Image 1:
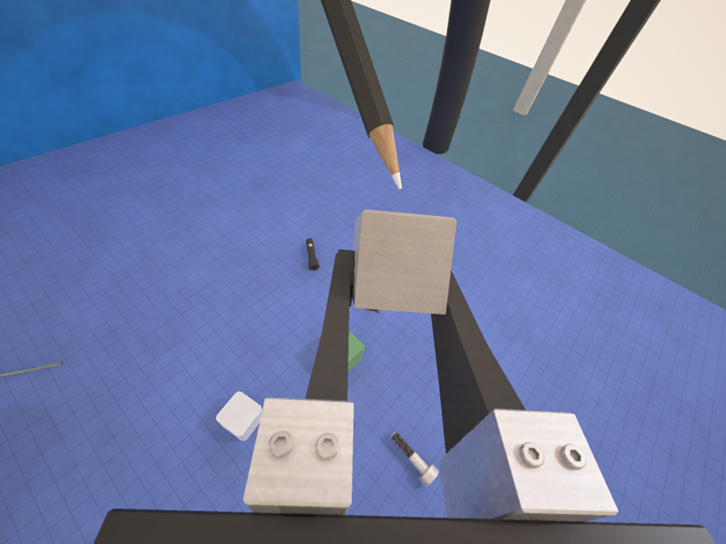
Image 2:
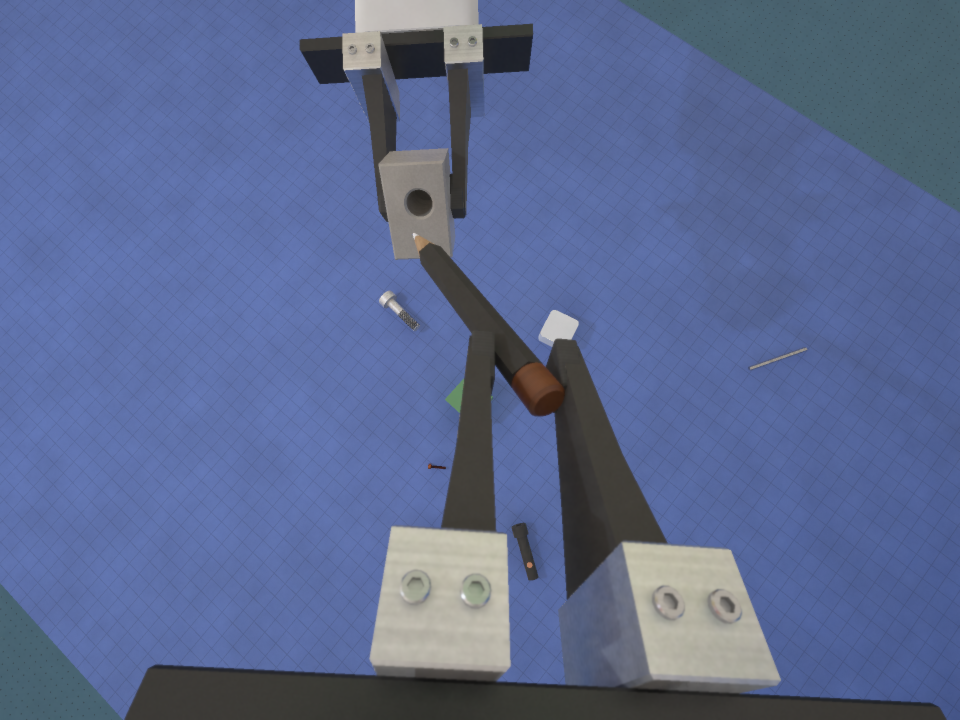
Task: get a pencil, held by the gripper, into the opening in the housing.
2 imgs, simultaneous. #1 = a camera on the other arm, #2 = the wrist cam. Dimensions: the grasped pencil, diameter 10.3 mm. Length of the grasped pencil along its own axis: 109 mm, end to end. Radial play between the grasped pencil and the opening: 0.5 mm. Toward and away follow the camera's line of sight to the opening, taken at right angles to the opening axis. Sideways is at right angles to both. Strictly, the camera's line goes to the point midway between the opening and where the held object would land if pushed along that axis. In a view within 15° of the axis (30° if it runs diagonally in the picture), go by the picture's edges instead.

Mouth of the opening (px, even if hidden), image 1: (395, 216)
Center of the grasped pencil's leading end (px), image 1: (400, 188)
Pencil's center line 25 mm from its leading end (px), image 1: (377, 122)
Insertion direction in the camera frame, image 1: [-0.09, 0.99, 0.12]
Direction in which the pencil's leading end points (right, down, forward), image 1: [0.33, 0.94, 0.05]
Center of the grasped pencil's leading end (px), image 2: (413, 233)
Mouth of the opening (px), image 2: (419, 204)
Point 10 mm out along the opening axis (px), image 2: (416, 211)
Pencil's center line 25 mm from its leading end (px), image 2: (433, 258)
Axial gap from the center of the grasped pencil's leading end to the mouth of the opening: 10.7 mm
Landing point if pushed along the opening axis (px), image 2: (416, 225)
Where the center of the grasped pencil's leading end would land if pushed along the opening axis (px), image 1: (397, 218)
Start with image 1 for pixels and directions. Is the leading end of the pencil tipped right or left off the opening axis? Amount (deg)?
25° right
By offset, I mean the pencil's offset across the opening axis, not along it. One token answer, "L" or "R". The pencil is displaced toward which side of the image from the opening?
R
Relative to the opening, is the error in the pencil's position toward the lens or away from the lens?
Away from the lens
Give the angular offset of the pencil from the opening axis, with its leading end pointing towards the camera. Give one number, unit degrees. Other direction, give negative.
1
